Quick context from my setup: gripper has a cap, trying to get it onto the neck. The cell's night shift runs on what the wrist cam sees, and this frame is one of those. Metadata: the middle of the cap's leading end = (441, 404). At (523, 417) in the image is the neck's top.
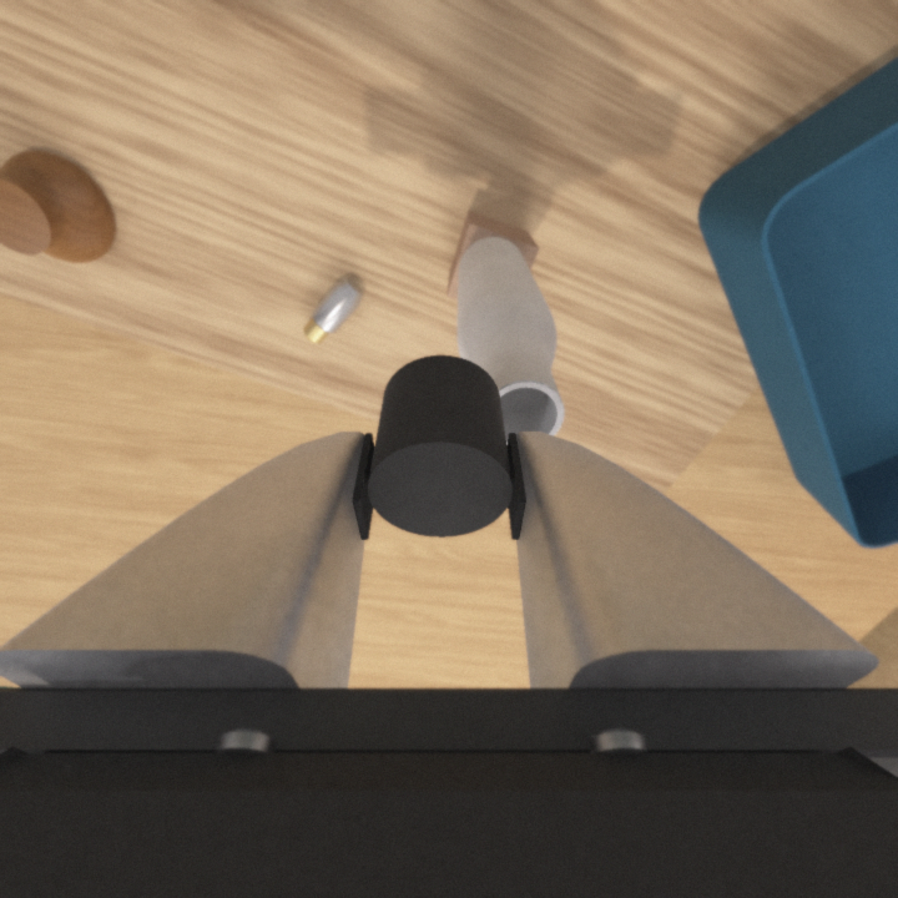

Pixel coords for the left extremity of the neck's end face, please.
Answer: (483, 421)
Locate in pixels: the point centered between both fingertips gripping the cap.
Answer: (440, 453)
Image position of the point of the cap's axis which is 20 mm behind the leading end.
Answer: (440, 474)
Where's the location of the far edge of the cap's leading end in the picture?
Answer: (448, 446)
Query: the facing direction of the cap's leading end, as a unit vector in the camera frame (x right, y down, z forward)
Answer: [0.00, -0.69, 0.72]
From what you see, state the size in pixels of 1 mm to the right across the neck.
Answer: 4.2
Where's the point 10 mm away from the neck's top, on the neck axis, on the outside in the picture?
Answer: (528, 440)
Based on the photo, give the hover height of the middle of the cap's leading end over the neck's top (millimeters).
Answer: 11 mm
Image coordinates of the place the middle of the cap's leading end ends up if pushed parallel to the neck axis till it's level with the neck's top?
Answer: (443, 381)
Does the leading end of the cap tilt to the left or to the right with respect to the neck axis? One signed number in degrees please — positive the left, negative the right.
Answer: 0
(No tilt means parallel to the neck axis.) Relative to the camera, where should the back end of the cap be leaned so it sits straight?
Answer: Toward the camera
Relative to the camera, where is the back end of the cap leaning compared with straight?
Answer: Away from the camera
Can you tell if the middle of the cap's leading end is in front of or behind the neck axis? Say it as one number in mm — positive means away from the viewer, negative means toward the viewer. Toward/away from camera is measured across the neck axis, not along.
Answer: -12
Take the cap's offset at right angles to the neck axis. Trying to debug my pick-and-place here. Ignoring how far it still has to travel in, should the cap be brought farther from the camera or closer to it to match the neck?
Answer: Farther
